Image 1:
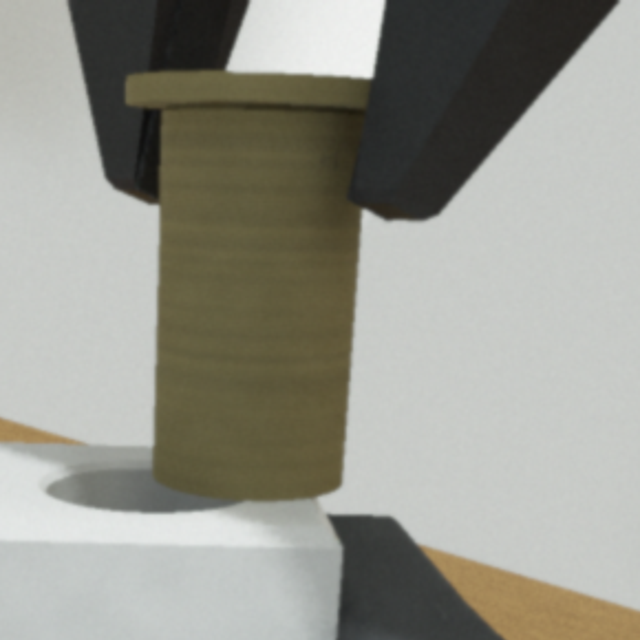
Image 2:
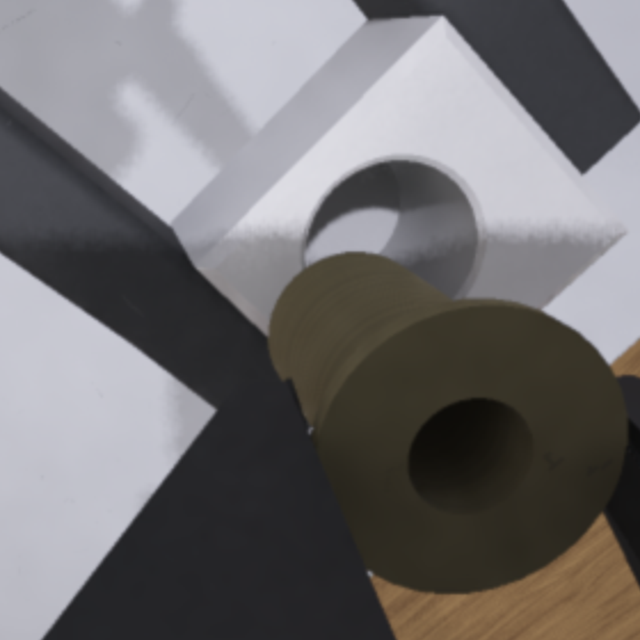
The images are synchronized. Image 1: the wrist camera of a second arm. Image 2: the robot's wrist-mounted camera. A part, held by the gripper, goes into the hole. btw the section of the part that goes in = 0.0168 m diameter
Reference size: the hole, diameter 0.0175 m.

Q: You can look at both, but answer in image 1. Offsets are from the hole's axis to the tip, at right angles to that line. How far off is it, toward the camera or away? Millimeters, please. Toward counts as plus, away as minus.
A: -3.5 mm
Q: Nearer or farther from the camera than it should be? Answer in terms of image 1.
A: farther
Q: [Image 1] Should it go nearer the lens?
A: Yes
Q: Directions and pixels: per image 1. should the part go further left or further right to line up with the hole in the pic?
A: further left
